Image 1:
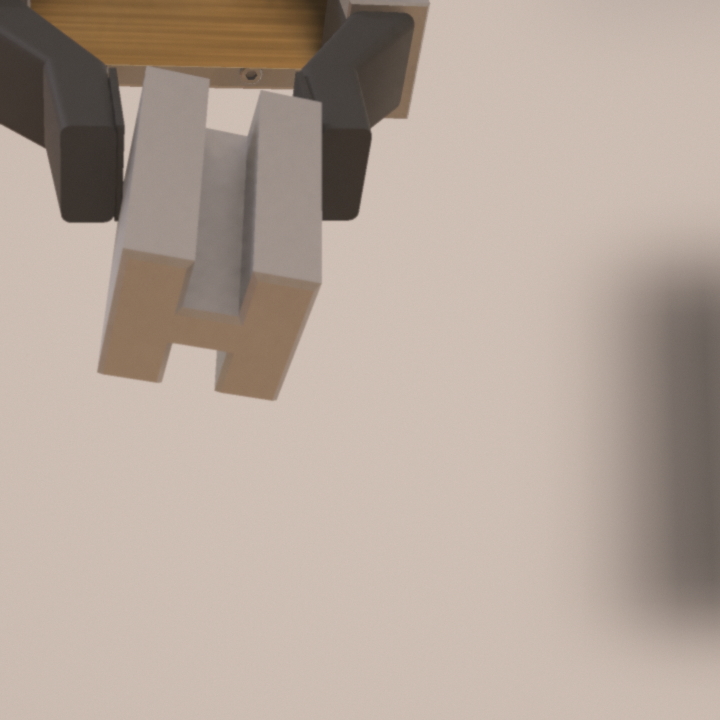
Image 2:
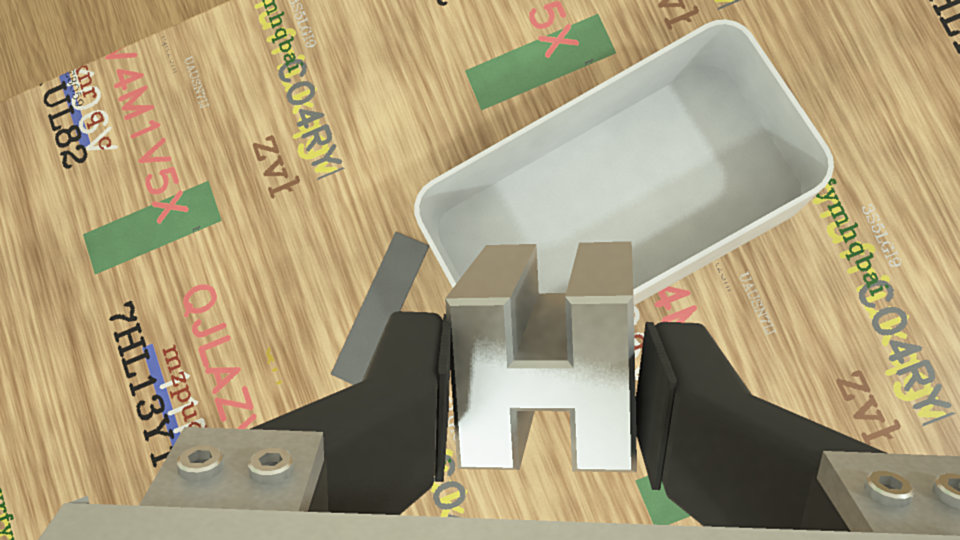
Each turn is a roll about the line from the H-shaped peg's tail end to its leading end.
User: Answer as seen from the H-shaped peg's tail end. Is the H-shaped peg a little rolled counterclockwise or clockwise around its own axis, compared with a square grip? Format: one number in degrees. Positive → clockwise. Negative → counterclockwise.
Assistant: -6

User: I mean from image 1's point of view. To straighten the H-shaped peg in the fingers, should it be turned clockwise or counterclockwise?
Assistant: Counterclockwise
